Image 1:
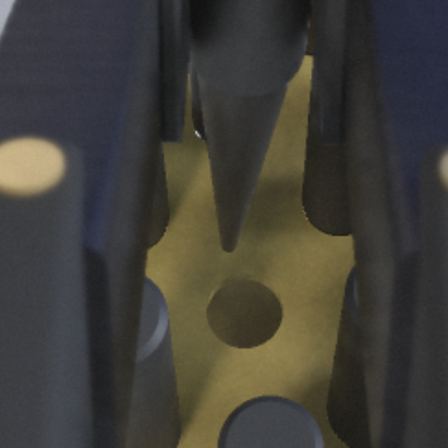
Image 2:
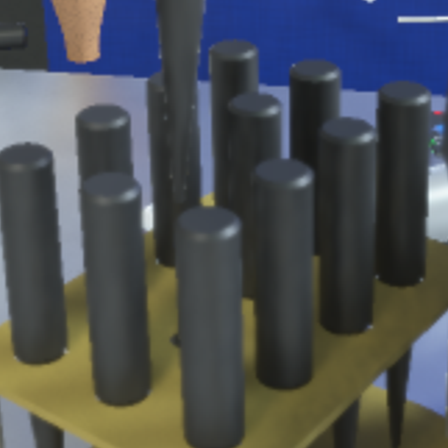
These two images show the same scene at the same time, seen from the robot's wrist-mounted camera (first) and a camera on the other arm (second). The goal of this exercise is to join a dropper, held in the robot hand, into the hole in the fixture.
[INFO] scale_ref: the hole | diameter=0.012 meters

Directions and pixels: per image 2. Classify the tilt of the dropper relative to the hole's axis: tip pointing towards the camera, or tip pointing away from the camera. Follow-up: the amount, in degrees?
0°
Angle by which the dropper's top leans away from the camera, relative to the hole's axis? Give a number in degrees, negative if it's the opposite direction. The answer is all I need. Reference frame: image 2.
0
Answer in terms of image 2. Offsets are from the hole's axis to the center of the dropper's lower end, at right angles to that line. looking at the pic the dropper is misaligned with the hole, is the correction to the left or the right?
to the right
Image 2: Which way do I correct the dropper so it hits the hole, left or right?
right
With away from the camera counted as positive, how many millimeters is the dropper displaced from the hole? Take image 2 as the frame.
-4.5 mm
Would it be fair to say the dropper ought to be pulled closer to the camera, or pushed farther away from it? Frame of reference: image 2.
pushed
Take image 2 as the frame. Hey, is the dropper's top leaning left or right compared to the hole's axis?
Right
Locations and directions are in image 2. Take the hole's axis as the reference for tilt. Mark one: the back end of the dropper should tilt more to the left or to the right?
left
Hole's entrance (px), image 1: [244, 310]
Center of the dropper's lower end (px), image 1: [228, 244]
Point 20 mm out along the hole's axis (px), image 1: [244, 259]
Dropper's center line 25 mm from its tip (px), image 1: [236, 159]
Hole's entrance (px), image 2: [194, 334]
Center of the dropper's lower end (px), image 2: [179, 200]
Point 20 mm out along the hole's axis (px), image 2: [191, 255]
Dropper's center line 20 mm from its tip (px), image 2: [179, 112]
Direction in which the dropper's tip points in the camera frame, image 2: [-0.01, 0.94, 0.35]
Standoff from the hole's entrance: 35.9 mm
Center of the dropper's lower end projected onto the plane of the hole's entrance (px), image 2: [185, 346]
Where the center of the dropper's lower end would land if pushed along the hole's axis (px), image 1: [230, 338]
